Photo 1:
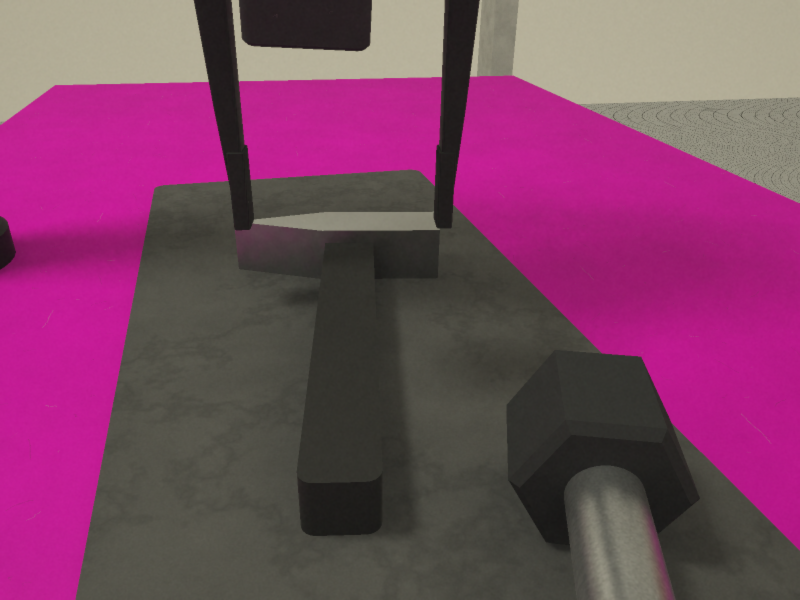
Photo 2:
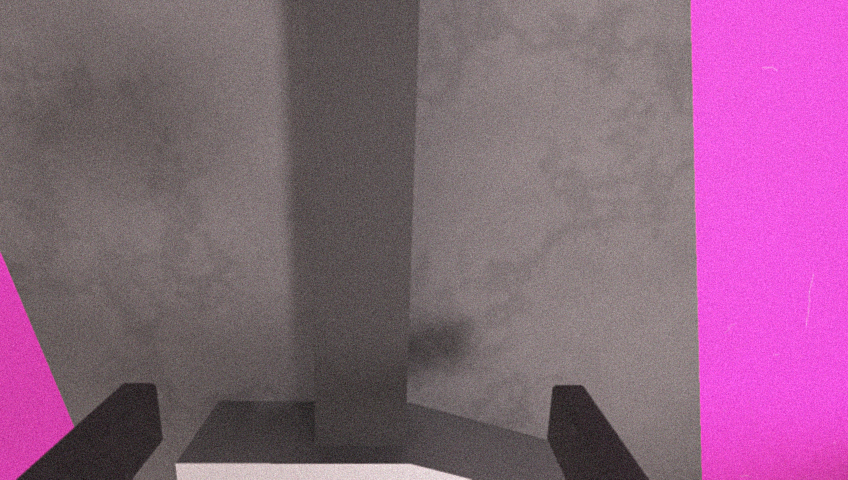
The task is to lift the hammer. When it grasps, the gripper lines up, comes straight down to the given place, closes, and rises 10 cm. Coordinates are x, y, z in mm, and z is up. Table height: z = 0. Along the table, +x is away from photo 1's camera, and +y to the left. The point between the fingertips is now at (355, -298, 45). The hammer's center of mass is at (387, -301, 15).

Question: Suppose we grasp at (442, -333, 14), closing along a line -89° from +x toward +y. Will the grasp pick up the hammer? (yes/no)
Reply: no
